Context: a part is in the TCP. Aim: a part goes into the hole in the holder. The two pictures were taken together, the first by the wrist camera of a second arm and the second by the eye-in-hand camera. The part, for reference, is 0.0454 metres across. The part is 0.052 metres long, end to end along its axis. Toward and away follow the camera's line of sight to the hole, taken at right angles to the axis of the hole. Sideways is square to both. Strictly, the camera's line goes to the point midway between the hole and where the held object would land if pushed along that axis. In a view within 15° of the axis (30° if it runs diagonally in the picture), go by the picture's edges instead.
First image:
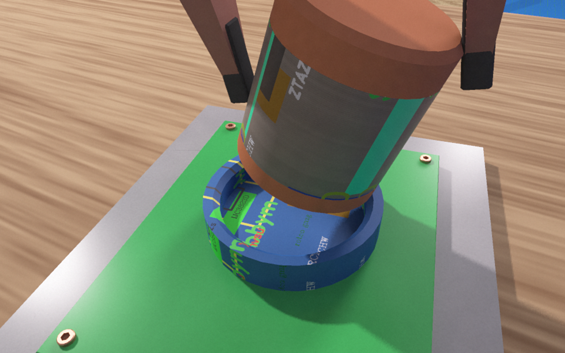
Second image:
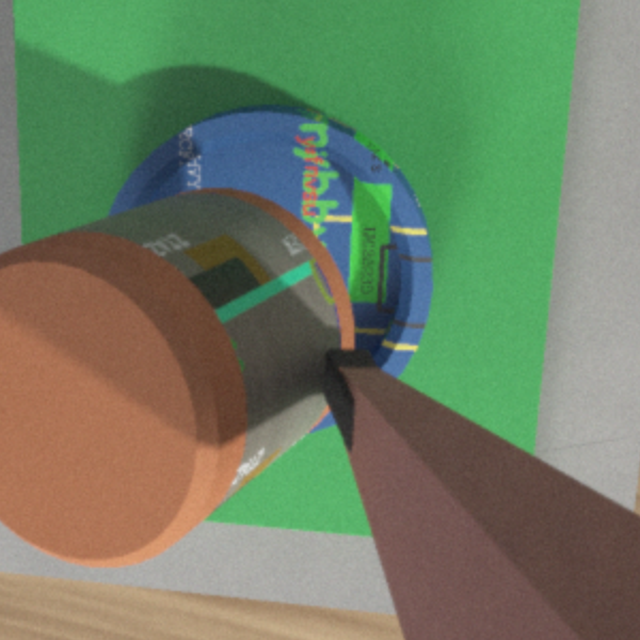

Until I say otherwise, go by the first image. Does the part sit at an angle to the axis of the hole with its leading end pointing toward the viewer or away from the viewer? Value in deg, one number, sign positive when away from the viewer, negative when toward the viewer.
+4.9

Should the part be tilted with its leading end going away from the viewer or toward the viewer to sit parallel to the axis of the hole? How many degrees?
4.9° toward

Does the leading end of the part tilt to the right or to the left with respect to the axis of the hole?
Left

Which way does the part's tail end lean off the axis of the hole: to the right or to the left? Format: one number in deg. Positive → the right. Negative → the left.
+16.9

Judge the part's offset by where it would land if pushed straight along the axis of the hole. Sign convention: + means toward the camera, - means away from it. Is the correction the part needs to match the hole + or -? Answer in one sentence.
The correction is +.
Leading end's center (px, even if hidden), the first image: (306, 160)
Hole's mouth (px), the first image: (292, 193)
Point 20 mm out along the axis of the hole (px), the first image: (292, 143)
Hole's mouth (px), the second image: (259, 281)
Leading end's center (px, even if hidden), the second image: (229, 319)
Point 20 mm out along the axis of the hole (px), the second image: (244, 312)
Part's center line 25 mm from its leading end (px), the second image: (156, 360)
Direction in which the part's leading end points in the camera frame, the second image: [0.51, -0.26, 0.82]
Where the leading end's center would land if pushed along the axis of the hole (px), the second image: (239, 301)
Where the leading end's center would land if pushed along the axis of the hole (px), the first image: (305, 188)
